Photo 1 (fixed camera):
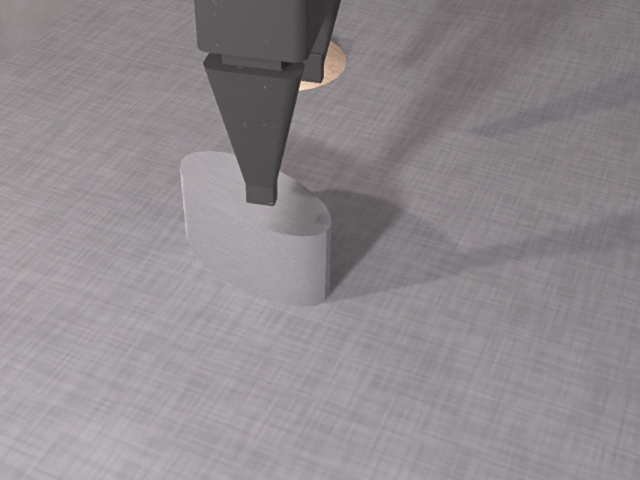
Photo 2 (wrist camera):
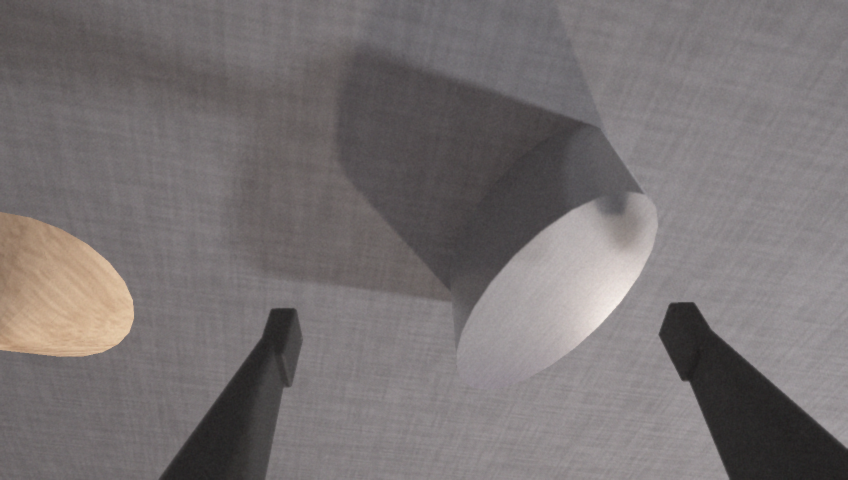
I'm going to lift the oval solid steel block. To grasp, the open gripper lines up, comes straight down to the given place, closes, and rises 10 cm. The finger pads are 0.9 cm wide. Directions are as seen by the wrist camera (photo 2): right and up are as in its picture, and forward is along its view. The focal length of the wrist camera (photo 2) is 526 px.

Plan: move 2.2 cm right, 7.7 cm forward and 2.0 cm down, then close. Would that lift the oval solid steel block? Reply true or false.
false

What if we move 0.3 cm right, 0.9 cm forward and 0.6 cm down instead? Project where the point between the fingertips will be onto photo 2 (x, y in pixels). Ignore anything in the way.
[488, 337]

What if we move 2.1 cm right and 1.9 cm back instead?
[583, 334]

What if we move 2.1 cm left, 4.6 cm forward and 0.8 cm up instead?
[406, 278]

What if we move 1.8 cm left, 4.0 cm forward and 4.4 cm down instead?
[415, 434]

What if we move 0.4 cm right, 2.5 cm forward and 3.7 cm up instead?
[487, 186]

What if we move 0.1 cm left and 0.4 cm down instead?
[477, 337]

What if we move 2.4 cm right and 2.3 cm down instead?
[574, 409]
